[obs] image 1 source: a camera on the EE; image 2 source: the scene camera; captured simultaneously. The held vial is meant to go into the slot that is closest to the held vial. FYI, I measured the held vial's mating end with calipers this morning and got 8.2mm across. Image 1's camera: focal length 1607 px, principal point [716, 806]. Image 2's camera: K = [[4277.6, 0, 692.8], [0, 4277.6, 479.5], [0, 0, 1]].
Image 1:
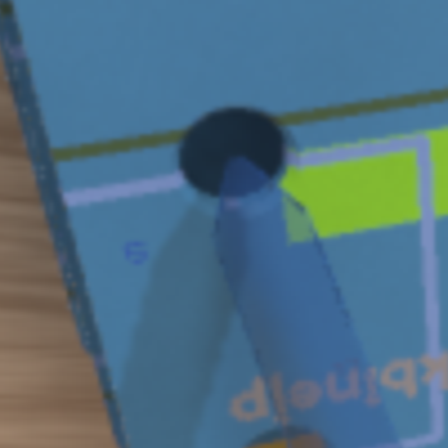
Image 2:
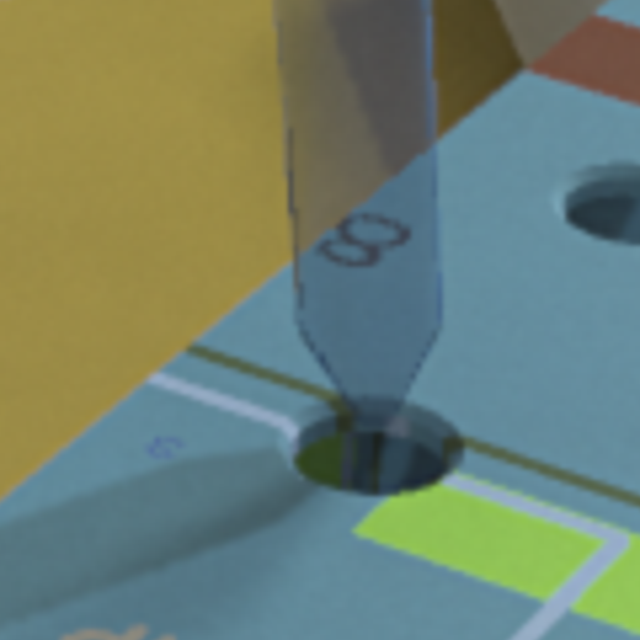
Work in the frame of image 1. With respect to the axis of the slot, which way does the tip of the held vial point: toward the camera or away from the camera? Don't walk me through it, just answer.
Toward
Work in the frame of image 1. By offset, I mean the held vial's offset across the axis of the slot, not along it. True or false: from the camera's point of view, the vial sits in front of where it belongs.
True
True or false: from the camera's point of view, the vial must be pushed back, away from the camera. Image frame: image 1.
True
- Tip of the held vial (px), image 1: [238, 167]
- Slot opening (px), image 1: [237, 163]
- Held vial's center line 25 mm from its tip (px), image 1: [326, 400]
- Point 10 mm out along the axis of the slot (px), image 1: [269, 234]
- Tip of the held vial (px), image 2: [375, 417]
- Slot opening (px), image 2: [371, 445]
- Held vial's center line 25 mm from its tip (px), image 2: [355, 63]
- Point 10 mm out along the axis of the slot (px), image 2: [381, 294]
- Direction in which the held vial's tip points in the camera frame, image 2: [-0.01, 0.75, 0.67]
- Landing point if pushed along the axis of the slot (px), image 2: [374, 438]
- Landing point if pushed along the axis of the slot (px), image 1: [233, 157]
